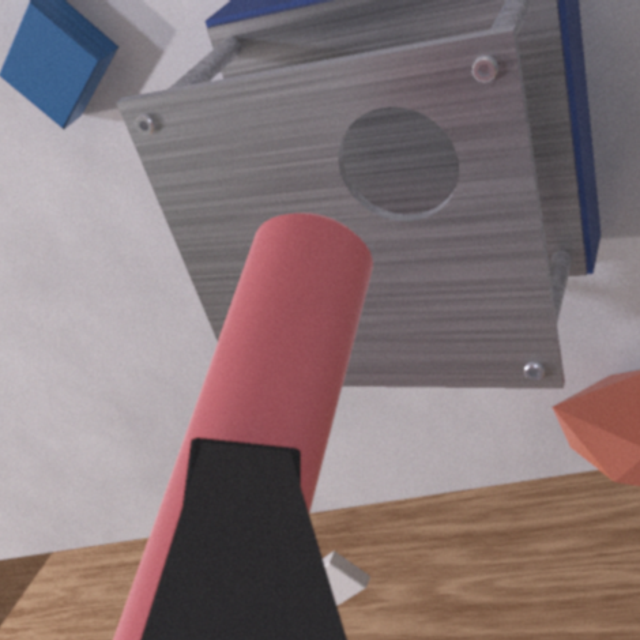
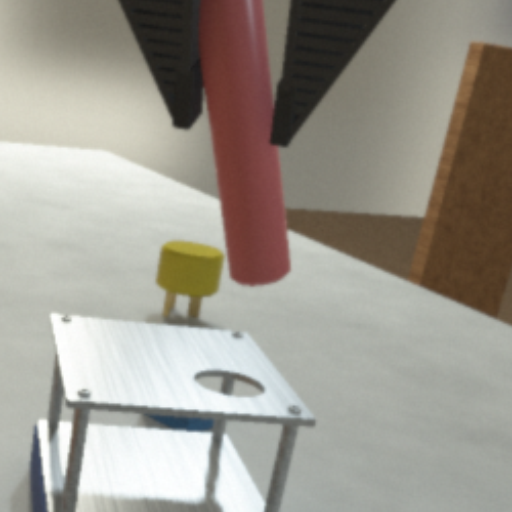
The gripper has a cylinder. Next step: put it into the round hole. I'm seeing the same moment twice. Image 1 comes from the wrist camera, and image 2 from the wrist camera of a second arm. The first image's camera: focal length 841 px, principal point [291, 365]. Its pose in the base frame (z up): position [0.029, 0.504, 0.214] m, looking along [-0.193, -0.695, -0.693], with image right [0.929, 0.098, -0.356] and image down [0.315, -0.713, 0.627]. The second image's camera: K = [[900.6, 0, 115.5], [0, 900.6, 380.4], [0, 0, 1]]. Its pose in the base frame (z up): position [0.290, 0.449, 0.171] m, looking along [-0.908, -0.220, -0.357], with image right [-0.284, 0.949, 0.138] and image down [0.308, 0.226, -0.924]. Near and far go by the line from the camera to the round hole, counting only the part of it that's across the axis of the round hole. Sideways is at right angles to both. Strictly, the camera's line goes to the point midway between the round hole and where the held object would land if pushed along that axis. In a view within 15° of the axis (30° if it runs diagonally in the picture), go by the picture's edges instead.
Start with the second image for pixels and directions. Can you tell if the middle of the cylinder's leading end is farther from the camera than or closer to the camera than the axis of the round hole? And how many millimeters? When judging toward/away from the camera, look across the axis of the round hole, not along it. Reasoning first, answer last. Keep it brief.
The second image: tip at [260, 277], round hole at [229, 383]
The first image: tip at [316, 245], round hole at [397, 166]
Let g be the gap along the axis, d the offset away from the second image's camera, and s the offset to the right in the second image
s ≈ 3.4 mm
In the second image it looks 35.6 mm out along the axis: 0.94 g + 0.34 d = 35.6
In the first image it looks -5.0 mm across the axis (right is positive): -0.93 d - 0.37 s = -5.0
Solving: g = 36.4 mm, d = 4.0 mm
Final answer: farther, 4.0 mm

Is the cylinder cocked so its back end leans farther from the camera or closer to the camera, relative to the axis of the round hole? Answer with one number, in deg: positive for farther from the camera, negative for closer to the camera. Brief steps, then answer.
If it were straight, the cylinder would be seen about 77° from end-on
It's seen about 72° from end-on
Its back end leans 77 - 72 = 5° closer to the camera, so its tip points farther from the camera
Final answer: -5

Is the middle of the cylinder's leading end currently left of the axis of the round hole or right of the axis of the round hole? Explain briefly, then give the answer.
Tip at [260, 277], round hole at [229, 383]
Gap along the axis ≈ 36.4 mm
Pushed straight in, it lands at [240, 381]
Its miss has a component of 10.1 px right
Scale that way ≈ 2.98 px/mm
Offset = 10.1 / 2.98 = 3.4 mm
Final answer: right

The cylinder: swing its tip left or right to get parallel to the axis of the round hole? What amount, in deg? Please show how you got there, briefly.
Tip at [260, 277]
50 mm back along its center line: [242, 121]
If it were straight, that would be at [292, 119]
The difference has a component of 49.1 px left
At about 3.3 px/mm, that's 49.1 / 3.3 = 14.9 mm
Its back end leans asin(14.9 / 50) = 17° that way, so its tip points right
Final answer: left, 17 deg
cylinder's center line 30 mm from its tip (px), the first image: [268, 402]
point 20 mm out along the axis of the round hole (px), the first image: [367, 217]
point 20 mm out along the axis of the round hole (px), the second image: [240, 326]
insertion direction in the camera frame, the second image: [-0.14, 0.92, 0.36]
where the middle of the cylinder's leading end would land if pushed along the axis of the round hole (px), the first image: [378, 147]
